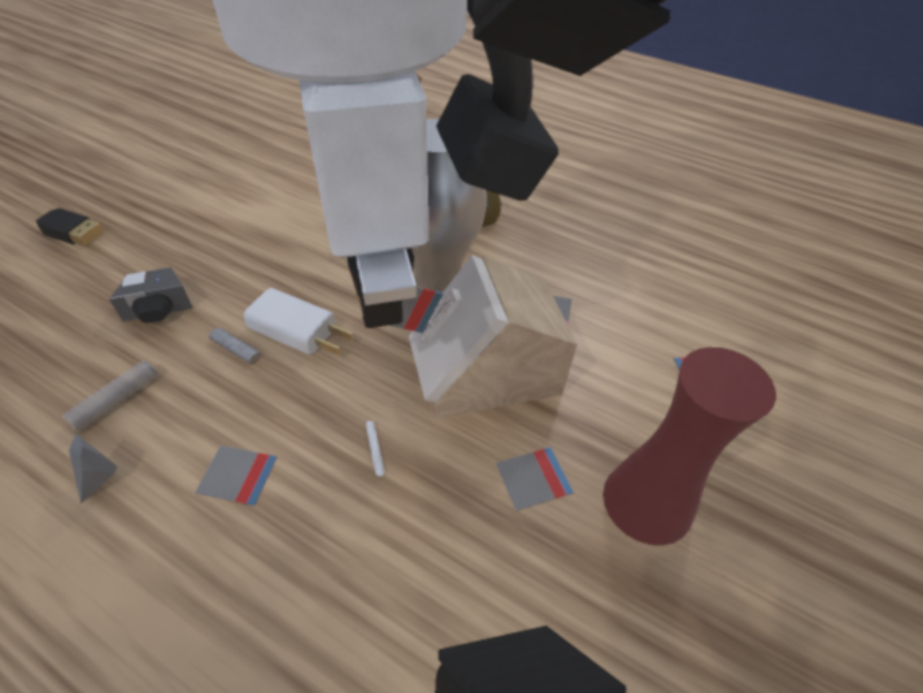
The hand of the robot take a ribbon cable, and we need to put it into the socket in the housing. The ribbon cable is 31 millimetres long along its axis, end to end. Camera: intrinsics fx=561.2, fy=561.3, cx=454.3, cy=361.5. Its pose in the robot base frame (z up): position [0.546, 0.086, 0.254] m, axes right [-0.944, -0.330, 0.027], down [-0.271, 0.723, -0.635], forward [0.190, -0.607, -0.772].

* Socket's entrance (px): (435, 315)
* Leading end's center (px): (432, 313)
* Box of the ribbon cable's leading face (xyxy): [422, 293, 443, 332]
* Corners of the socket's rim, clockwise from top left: (450, 296), (450, 298), (422, 333), (421, 332)
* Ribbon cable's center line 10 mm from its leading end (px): (412, 309)
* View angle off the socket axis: 59°
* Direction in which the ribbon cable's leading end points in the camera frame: [0.91, 0.19, 0.36]
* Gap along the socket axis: 13 mm
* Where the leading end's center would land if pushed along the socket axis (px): (455, 320)

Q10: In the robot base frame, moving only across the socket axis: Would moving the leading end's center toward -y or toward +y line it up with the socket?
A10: -y

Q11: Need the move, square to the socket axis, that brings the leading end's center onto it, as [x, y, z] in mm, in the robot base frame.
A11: [13.5, -8.9, -9.9]

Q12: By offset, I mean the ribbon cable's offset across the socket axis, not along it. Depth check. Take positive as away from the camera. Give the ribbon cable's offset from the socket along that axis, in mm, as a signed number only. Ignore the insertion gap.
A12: -19

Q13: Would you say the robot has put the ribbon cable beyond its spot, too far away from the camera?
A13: No

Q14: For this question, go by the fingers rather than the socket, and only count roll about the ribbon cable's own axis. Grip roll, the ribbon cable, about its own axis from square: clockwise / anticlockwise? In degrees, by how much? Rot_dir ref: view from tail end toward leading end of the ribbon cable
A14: Clockwise, 2°

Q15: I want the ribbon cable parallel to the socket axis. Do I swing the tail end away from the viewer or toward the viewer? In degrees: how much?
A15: Toward, 13°

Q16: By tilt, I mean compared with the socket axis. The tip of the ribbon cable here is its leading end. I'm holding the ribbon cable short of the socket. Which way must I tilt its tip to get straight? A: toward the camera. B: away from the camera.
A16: B

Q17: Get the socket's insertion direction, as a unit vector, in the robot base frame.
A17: [-0.70, -0.46, -0.55]

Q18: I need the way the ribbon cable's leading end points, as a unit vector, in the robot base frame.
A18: [-0.84, -0.39, -0.38]

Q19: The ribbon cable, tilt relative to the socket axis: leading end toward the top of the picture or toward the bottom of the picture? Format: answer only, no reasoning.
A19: Up

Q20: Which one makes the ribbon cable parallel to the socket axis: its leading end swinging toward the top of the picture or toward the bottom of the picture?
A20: Down
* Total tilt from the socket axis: 13°
